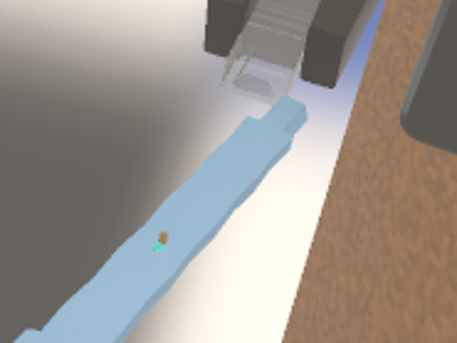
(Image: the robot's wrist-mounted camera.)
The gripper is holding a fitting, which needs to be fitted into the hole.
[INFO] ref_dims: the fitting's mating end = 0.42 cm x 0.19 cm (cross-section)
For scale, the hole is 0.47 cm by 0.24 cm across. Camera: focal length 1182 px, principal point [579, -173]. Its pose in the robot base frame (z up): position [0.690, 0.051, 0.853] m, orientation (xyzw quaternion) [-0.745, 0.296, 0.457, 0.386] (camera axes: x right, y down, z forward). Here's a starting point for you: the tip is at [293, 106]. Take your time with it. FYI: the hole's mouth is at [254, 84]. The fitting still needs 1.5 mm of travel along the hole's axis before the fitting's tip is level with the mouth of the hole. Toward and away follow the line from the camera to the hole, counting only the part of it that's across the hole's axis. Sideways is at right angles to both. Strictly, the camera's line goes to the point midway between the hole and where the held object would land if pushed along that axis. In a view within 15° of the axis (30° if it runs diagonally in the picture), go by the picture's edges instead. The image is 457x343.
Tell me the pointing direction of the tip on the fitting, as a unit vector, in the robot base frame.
[-0.08, 0.91, -0.40]

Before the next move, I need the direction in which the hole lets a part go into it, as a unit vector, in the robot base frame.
[0.00, 0.98, -0.19]

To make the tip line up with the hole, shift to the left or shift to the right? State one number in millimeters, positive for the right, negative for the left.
-5.0

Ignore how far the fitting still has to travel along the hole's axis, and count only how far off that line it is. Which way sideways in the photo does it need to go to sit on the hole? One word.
left

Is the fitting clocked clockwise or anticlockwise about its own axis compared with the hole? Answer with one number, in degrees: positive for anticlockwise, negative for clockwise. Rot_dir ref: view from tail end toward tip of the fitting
0

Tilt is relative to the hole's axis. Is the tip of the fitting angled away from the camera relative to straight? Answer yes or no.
yes

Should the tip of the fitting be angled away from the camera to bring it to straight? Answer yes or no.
no

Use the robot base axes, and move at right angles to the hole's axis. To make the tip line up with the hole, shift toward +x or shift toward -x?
-x

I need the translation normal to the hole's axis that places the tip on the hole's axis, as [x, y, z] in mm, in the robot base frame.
[-0.6, 0.9, 4.9]

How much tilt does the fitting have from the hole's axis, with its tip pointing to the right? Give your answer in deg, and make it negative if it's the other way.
13

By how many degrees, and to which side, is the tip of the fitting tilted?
13° to the right

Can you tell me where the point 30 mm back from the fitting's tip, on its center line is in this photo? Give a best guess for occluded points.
[134, 278]

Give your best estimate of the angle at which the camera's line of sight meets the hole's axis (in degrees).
44°

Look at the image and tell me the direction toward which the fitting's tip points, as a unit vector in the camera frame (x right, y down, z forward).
[0.25, -0.30, 0.92]

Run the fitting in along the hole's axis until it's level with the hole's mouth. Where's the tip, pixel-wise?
[297, 97]

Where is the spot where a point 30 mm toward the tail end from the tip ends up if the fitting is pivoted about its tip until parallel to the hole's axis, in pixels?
[194, 328]
